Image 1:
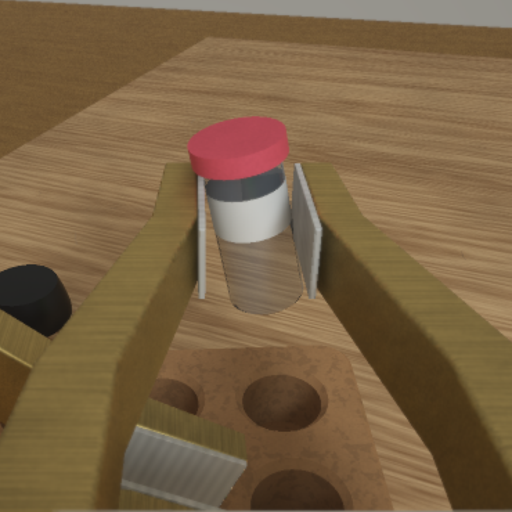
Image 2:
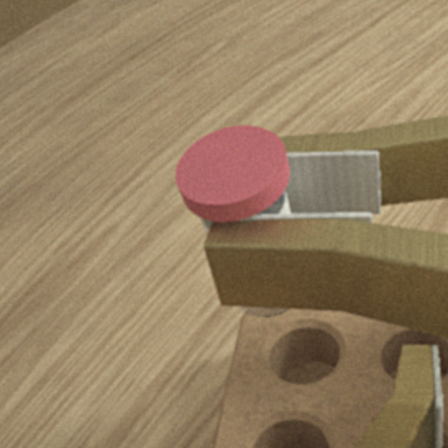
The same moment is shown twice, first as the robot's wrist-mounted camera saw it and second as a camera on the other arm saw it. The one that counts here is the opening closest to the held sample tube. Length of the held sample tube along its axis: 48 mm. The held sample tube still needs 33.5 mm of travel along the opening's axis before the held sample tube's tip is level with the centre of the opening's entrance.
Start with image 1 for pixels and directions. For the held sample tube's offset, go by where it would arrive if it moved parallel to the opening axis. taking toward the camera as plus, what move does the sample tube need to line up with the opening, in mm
+4.2 mm

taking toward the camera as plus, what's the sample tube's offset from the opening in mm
-4.2 mm

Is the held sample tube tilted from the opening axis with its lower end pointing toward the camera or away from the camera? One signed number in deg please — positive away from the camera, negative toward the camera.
1

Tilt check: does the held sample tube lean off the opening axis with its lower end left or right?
right
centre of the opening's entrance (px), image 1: (281, 396)
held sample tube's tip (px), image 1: (266, 293)
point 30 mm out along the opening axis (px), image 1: (282, 313)
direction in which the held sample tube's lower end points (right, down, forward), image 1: [0.20, 0.88, 0.43]
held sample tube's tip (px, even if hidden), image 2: (269, 287)
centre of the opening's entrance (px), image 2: (303, 351)
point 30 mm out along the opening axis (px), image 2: (289, 286)
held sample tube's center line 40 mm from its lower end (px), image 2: (237, 188)
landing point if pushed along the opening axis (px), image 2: (287, 360)
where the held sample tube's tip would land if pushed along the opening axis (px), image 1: (267, 385)

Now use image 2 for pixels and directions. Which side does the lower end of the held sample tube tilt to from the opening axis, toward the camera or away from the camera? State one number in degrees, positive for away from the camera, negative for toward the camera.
9

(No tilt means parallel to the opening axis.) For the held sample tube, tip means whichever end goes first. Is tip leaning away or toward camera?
away

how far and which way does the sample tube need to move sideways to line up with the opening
5.6 mm right
